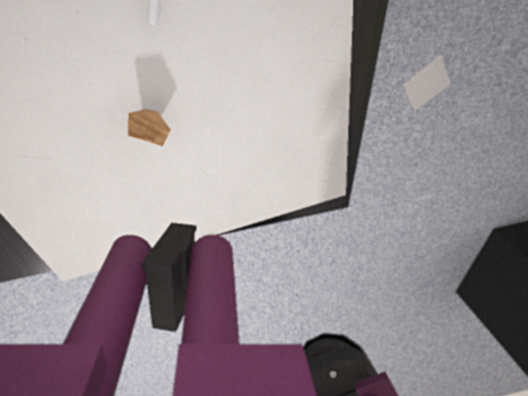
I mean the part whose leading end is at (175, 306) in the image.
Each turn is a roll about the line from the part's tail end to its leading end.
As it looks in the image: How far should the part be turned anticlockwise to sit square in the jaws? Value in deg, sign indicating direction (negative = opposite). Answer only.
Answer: 13
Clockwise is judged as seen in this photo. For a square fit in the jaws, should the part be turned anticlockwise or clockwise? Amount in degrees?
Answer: 13 deg anticlockwise
